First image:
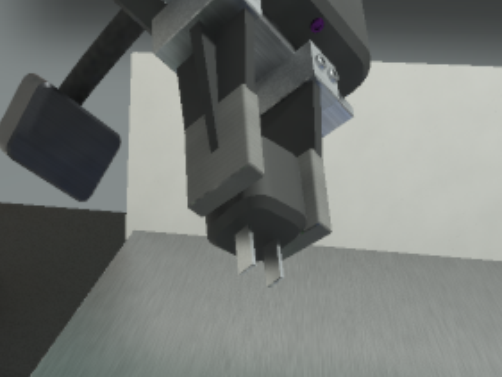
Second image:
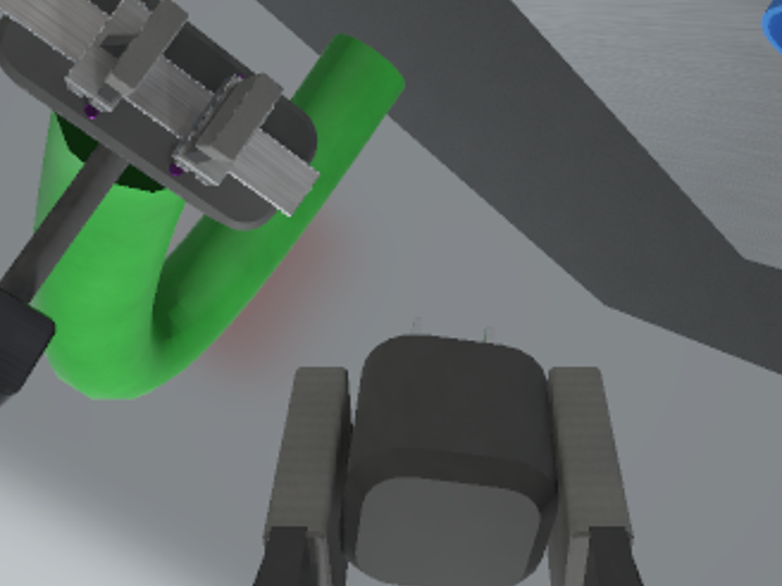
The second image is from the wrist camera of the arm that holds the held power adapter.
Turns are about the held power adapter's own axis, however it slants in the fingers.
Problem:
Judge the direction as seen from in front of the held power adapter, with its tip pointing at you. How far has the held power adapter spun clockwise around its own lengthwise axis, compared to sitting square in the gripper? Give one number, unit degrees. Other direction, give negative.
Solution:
-9
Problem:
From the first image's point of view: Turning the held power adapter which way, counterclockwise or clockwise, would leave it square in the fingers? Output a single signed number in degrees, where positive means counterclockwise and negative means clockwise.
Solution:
-9
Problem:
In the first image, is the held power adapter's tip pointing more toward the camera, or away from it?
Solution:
Toward
